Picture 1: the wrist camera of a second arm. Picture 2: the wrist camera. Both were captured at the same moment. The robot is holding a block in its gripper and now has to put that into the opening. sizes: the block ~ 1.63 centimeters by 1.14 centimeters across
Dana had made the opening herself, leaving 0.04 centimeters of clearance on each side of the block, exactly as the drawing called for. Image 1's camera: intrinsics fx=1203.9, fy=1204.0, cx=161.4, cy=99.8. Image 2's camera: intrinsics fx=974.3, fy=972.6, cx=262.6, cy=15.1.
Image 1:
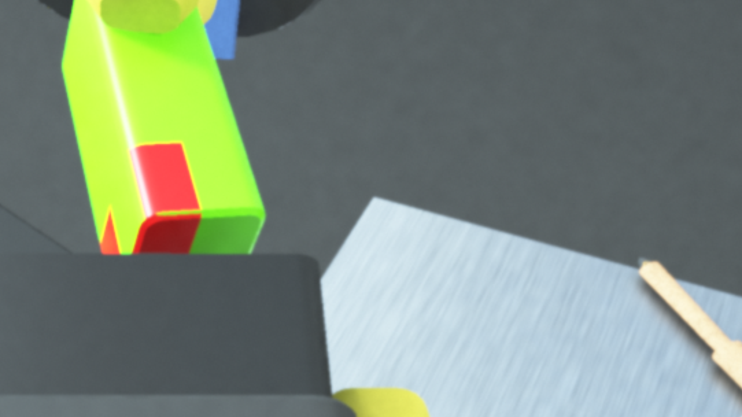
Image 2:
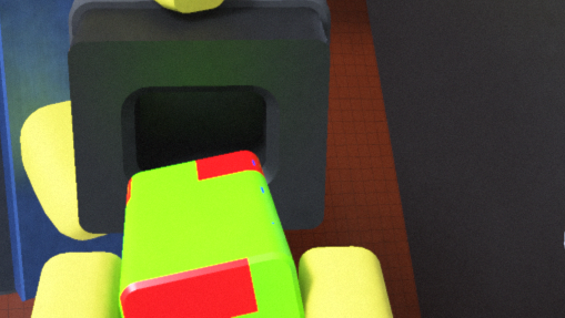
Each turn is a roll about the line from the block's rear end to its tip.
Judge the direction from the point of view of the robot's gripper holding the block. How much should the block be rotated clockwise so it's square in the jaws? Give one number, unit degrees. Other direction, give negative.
10.5
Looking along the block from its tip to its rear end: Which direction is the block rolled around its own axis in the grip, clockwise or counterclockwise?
Clockwise
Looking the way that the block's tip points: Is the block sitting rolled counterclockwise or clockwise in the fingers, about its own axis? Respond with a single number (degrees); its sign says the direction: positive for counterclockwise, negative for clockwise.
10.5
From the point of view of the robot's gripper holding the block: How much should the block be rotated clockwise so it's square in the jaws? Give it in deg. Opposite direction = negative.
10.5
